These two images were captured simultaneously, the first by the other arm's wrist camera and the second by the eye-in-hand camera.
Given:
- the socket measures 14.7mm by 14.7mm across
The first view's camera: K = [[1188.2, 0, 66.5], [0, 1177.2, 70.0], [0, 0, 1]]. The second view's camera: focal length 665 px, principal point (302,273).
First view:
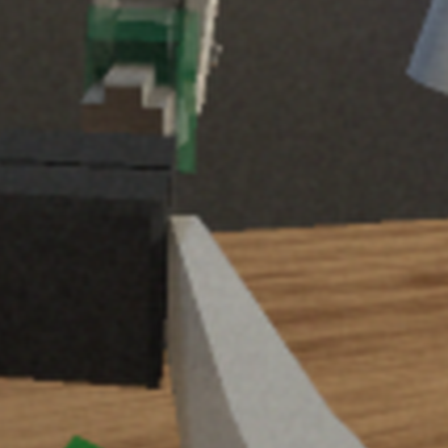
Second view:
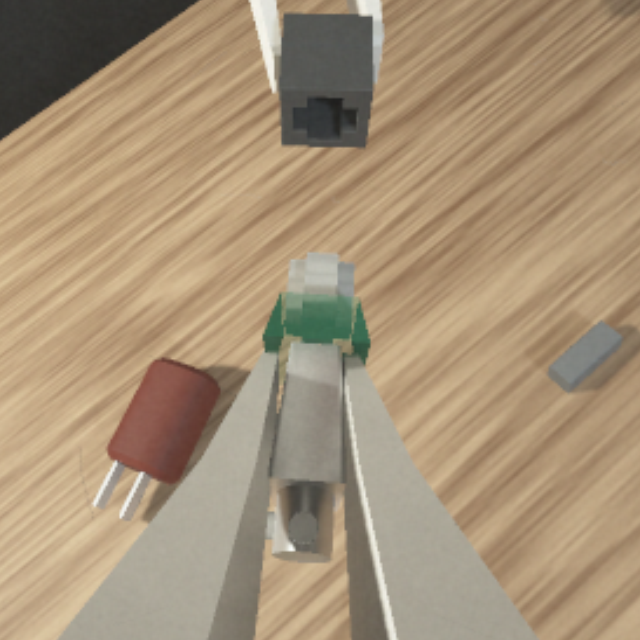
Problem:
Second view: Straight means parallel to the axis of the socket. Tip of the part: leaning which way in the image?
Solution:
Right
